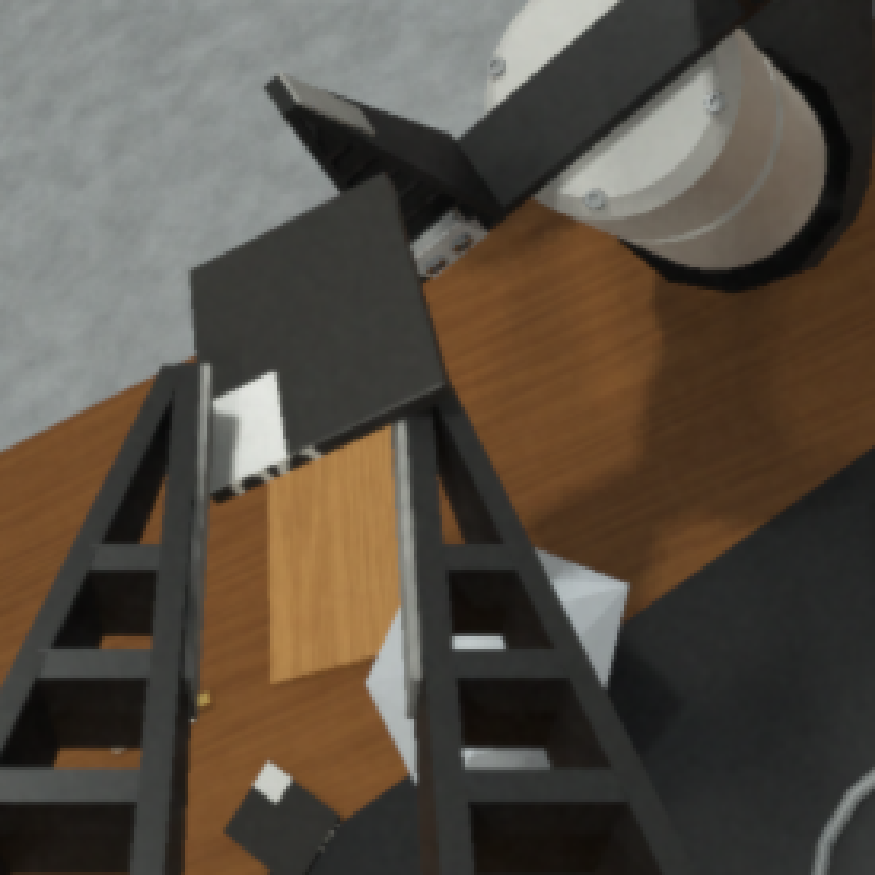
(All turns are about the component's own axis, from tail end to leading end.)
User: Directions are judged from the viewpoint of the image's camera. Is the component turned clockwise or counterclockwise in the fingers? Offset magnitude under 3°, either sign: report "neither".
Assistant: counterclockwise
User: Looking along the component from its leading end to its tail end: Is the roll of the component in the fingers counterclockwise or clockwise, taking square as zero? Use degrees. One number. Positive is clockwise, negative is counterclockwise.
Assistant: 28
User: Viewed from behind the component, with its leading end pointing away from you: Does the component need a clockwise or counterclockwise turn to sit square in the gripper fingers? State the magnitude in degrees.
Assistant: clockwise, 28°
